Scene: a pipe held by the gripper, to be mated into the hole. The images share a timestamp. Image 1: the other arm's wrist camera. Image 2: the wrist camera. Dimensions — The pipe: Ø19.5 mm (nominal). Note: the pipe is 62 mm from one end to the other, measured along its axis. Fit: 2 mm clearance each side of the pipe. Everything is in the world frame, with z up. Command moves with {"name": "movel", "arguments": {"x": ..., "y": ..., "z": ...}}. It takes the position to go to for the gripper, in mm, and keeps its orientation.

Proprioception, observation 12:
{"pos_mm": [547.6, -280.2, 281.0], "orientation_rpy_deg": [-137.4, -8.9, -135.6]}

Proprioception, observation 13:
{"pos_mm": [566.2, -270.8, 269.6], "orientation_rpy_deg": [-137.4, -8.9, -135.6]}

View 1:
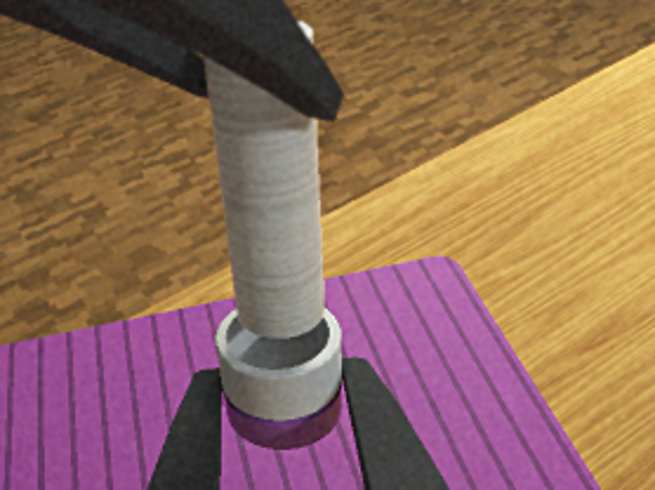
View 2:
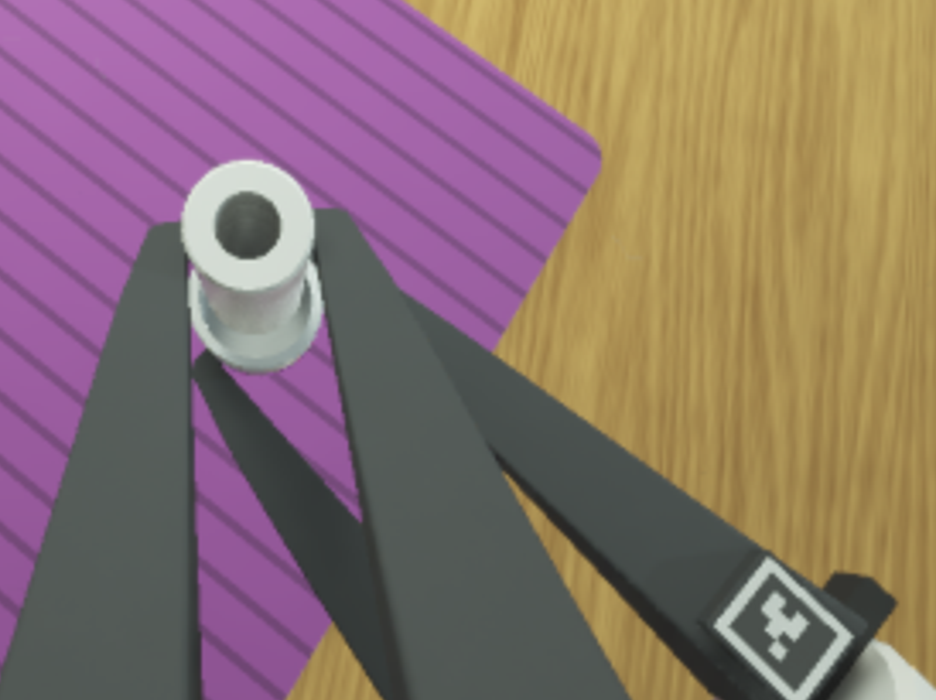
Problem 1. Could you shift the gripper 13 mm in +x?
{"name": "movel", "arguments": {"x": 579.2, "y": -270.8, "z": 269.6}}

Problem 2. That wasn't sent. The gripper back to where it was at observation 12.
{"name": "movel", "arguments": {"x": 547.6, "y": -280.2, "z": 281.0}}
